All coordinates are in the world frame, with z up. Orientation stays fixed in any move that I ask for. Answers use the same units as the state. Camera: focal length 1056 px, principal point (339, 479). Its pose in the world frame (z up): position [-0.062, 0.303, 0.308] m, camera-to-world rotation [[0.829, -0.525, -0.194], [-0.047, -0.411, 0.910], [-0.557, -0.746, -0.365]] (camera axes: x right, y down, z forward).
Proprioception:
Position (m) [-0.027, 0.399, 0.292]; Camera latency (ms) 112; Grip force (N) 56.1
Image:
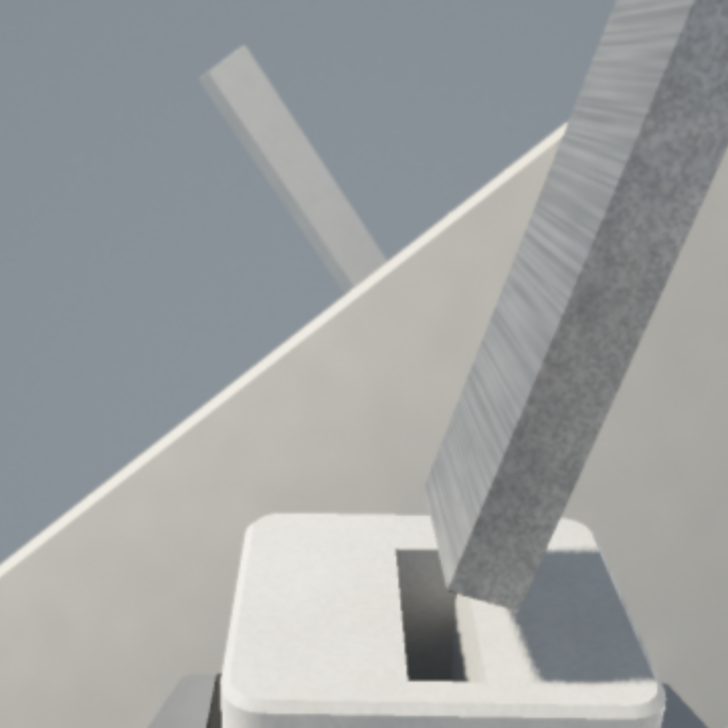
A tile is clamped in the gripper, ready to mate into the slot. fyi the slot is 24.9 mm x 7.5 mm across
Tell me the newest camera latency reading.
112 ms

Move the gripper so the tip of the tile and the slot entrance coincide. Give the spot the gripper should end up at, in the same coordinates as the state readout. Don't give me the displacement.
[-0.033, 0.400, 0.287]

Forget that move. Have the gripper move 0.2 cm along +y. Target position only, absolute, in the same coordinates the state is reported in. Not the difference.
[-0.027, 0.401, 0.292]
